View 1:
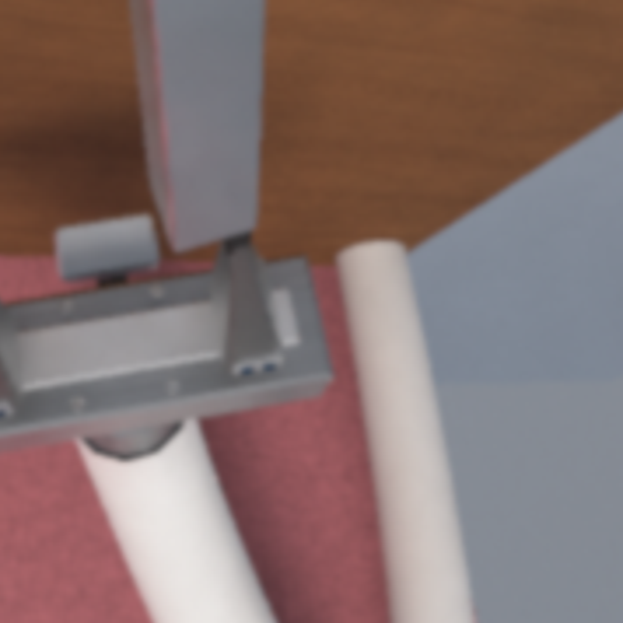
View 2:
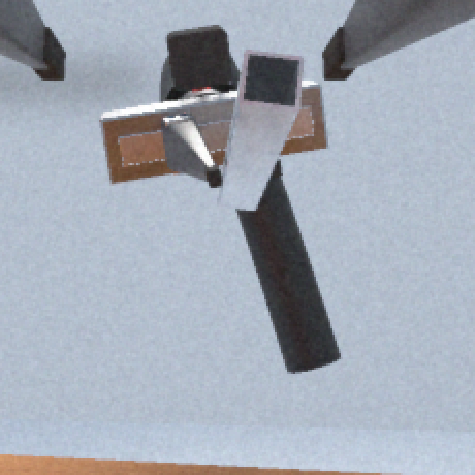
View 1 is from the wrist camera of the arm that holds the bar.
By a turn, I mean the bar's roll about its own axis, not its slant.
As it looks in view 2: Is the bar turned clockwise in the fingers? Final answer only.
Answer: yes
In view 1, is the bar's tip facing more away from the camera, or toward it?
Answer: away
